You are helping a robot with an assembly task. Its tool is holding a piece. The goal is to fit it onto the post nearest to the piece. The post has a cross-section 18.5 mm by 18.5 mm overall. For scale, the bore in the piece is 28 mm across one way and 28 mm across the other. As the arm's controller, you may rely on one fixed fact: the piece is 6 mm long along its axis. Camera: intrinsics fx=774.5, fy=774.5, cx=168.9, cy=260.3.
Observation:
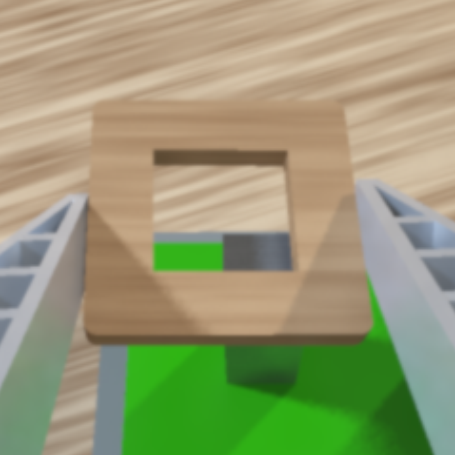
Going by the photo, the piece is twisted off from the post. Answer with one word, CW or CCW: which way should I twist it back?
CW
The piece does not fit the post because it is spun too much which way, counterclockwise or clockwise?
counterclockwise
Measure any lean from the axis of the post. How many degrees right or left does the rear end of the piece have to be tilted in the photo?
6° left.
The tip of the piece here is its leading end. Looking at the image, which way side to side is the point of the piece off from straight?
Left
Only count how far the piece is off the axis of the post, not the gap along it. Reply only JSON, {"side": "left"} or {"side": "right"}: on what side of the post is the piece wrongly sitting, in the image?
{"side": "left"}
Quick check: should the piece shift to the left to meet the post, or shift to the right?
It should shift to the right.
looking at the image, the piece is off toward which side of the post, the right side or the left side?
the left side
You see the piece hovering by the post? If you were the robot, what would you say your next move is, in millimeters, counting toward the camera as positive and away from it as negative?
+5.3 mm
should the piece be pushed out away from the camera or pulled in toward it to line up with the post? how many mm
pulled in toward the camera, 5.3 mm
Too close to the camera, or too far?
Too far.
